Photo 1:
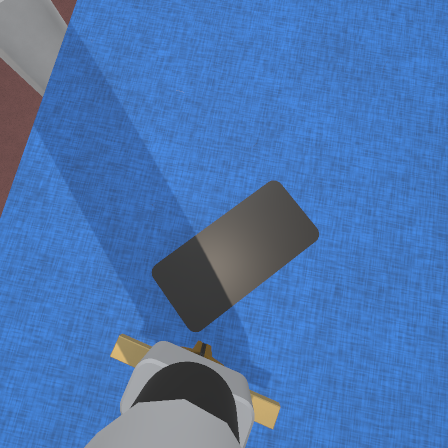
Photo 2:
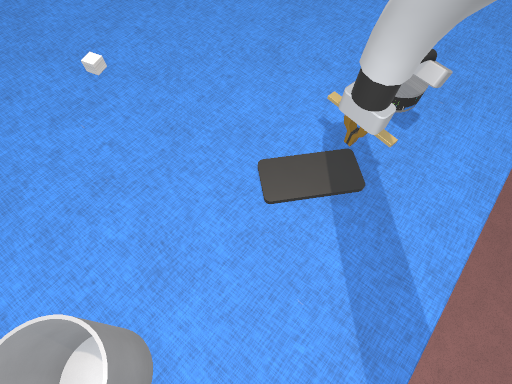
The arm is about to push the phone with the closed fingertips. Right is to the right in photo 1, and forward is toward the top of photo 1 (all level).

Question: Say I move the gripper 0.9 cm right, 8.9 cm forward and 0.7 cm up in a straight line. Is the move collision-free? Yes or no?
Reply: No
